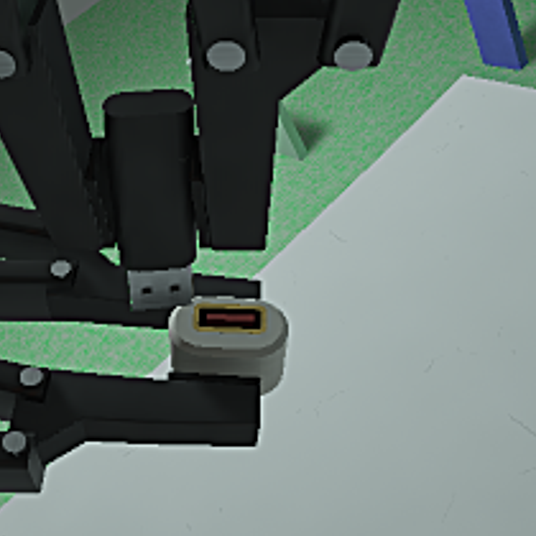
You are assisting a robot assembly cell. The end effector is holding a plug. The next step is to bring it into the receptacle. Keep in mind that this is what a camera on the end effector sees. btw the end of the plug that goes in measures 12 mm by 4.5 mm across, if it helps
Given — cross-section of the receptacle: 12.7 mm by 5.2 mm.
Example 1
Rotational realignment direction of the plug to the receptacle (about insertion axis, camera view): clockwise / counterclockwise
clockwise

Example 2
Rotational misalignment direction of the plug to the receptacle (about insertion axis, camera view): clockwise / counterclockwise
counterclockwise

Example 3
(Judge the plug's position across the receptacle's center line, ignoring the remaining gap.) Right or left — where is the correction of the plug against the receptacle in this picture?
Right

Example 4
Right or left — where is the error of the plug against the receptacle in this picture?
Left

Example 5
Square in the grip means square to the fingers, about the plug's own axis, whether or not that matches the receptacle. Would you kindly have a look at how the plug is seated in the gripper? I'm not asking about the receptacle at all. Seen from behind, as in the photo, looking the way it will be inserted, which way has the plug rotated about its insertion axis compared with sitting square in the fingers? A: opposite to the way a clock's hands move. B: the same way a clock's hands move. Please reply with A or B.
A

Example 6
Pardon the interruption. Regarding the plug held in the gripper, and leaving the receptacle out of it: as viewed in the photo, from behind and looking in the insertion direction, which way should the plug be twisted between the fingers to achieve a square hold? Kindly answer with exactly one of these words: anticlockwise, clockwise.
clockwise

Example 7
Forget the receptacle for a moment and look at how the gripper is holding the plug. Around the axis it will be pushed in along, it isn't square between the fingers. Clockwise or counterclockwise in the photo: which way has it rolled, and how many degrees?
counterclockwise, 11 degrees
